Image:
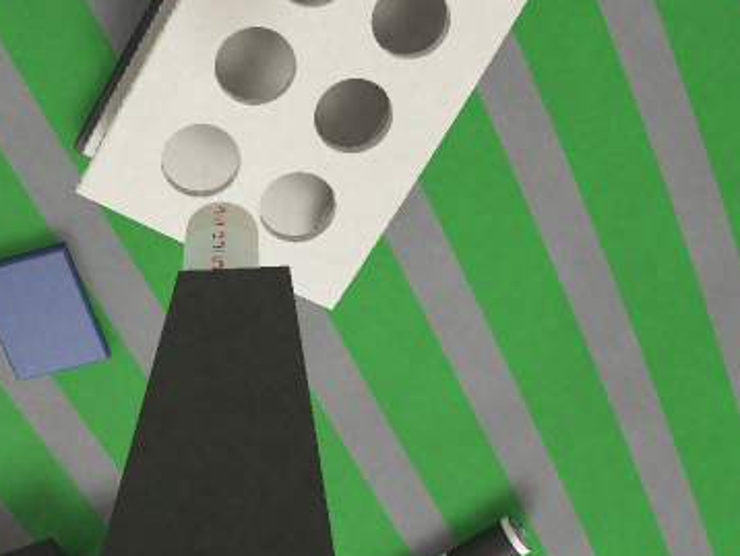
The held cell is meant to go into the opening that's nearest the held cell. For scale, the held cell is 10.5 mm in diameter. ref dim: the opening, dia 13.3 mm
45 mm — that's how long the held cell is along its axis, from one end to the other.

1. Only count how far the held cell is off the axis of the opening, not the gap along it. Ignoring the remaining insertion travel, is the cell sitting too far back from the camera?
Yes.
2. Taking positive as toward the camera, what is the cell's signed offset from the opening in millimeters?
-1 mm
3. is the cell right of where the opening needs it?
yes
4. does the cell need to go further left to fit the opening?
yes
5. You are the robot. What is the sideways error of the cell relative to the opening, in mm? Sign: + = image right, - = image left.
+2 mm
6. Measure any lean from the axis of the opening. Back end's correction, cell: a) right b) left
a
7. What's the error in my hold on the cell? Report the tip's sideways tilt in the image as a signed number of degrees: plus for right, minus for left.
4°
